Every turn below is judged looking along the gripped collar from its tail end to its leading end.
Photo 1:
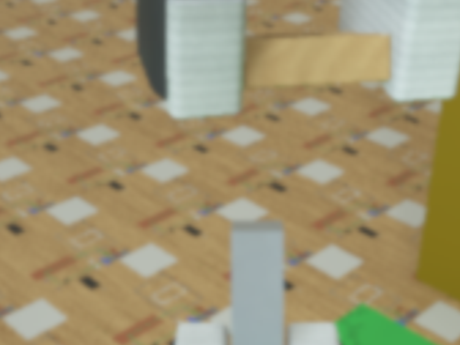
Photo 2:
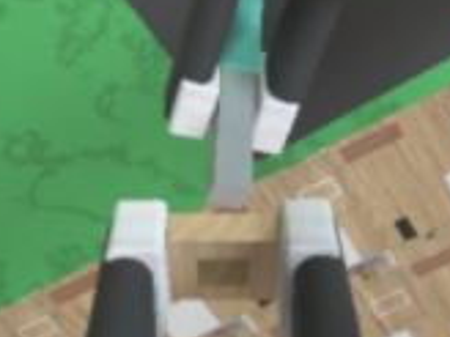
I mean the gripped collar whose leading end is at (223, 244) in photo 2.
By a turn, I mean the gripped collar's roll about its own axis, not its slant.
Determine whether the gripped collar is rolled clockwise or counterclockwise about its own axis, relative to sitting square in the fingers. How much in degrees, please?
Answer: 0 degrees
